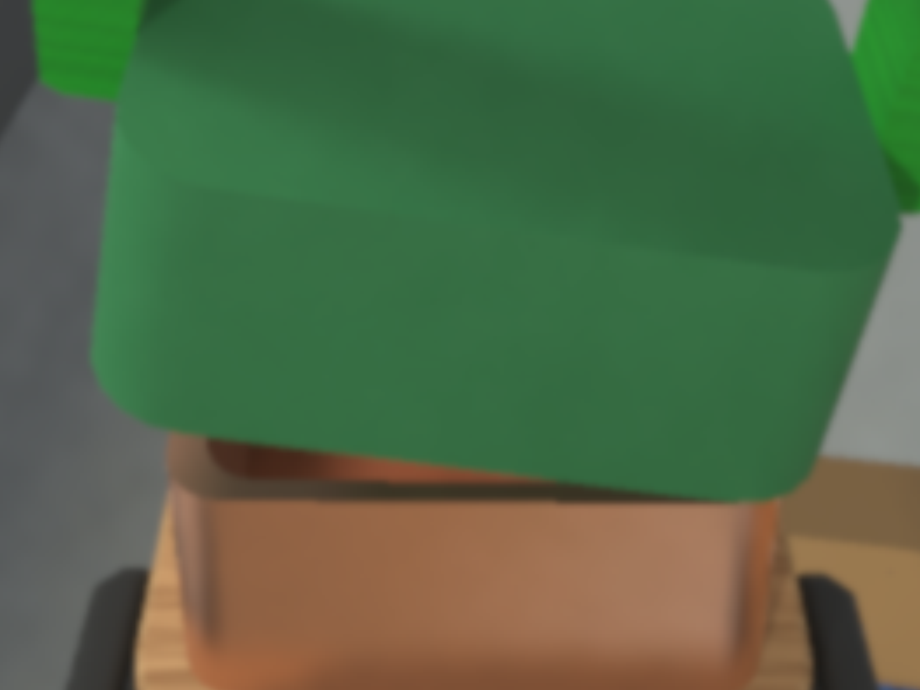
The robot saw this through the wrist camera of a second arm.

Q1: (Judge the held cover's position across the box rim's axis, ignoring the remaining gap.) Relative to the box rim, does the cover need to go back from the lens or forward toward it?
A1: Back from the lens, 4 mm.
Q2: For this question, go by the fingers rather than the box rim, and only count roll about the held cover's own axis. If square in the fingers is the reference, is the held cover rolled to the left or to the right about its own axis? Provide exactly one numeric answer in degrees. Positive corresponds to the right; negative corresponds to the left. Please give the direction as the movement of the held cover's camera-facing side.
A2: 0
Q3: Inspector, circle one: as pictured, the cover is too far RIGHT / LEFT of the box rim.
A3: Left
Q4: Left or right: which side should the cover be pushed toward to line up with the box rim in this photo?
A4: right
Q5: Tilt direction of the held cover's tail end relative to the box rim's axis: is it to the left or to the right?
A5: Right
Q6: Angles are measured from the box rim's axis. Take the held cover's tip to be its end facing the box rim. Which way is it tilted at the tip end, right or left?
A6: left
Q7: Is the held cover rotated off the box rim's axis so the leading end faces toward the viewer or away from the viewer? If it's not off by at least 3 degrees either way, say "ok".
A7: ok
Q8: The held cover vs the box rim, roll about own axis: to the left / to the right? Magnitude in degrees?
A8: 0 degrees
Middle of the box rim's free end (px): x=475, y=339
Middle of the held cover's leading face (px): x=462, y=272
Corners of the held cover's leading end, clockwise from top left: x=164, y=75, x=756, y=159, x=836, y=519, x=69, y=423
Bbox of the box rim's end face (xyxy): [155, 205, 793, 505]
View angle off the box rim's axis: 45 degrees
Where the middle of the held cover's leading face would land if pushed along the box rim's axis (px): x=461, y=379
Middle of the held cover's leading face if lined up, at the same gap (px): x=476, y=234
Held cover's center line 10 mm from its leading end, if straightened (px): x=462, y=156
